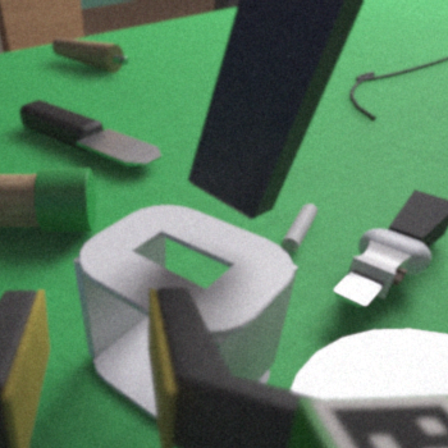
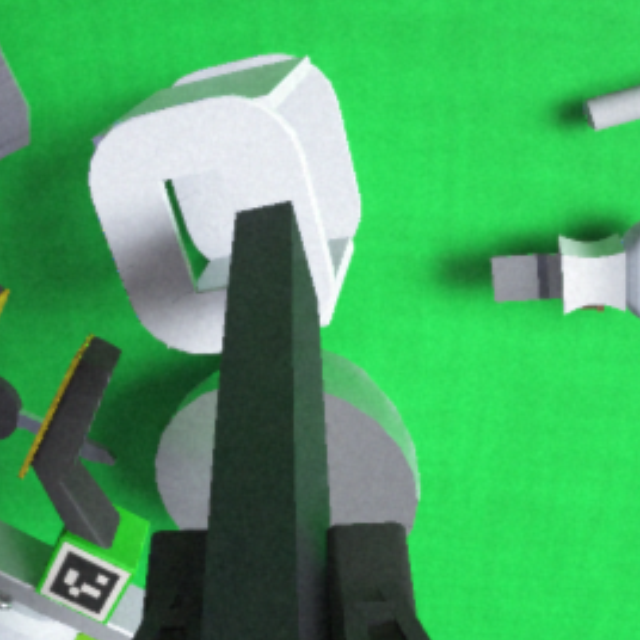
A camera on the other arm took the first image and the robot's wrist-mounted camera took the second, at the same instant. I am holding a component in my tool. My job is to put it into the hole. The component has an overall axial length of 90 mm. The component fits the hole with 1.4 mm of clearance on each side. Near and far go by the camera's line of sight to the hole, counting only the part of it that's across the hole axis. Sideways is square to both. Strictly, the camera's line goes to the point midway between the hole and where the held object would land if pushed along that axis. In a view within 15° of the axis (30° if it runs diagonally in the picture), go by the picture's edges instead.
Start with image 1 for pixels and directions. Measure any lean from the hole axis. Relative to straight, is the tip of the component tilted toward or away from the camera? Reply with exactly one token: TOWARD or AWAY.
TOWARD
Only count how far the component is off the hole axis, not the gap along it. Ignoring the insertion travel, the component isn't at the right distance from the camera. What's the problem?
It's too far from the camera.
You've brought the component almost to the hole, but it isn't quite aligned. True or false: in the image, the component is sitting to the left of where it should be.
False
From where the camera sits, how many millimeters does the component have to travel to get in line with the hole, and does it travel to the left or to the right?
10.2 mm, to the left
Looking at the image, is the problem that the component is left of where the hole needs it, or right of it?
It's right of it.
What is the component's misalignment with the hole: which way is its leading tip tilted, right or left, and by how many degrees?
Left, 13 degrees
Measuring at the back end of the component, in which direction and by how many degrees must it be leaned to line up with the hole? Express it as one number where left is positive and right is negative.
+13°
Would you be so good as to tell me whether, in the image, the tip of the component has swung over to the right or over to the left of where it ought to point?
It has swung 13° over to the left.
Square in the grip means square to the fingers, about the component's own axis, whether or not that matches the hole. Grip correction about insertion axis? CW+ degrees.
+12°
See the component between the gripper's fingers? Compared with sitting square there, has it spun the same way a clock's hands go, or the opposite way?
It has spun the opposite way to a clock's hands, by 12°.
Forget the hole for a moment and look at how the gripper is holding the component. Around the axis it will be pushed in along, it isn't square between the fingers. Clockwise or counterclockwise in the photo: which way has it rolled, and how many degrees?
counterclockwise, 12 degrees
